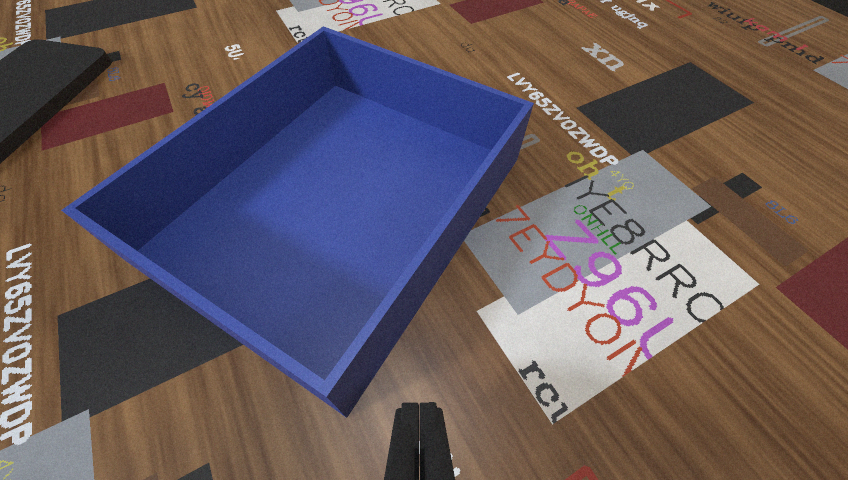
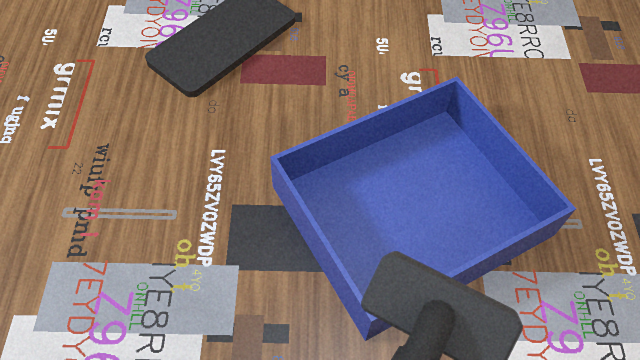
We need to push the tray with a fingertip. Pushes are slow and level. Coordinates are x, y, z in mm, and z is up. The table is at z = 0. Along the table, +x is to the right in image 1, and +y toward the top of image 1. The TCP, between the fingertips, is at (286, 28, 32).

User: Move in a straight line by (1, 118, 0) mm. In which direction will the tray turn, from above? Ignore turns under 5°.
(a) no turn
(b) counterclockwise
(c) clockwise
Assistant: b

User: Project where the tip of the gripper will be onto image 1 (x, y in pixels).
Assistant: (423, 175)

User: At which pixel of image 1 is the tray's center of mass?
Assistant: (335, 190)
